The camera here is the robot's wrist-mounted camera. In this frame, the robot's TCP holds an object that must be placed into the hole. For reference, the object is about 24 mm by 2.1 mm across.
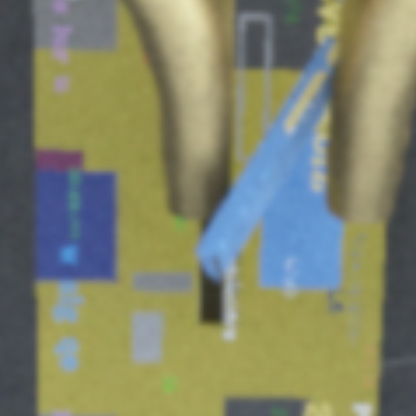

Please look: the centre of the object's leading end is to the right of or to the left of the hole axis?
Right
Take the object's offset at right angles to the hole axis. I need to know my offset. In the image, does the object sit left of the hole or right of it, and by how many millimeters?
Right of it, 6.8 mm
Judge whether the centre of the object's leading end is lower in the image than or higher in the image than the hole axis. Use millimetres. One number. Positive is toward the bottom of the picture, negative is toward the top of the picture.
-2.8
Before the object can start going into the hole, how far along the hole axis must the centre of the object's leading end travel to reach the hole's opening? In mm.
Hard to tell from nearly end-on: roughly 8 to 25 mm. A look from the side would settle it.
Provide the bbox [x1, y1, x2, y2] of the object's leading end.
[206, 106, 323, 281]
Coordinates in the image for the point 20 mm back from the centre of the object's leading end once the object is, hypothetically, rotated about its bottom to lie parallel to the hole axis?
[267, 169]
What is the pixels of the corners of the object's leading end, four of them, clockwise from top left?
[309, 106], [323, 116], [220, 281], [206, 272]
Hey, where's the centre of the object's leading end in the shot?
[264, 195]
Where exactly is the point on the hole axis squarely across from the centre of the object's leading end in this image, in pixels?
[211, 218]
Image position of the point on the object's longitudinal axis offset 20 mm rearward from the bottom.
[267, 169]
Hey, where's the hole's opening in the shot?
[213, 228]
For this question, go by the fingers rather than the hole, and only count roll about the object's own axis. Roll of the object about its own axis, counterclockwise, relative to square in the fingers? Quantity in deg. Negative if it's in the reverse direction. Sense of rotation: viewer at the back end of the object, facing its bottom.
-32
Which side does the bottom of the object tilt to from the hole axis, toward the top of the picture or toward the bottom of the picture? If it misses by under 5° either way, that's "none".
none
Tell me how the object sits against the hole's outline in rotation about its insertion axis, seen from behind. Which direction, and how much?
Clockwise, 32 degrees
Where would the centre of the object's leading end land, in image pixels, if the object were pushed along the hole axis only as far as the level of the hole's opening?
[263, 207]
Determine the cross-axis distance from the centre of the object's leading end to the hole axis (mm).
7.4 mm
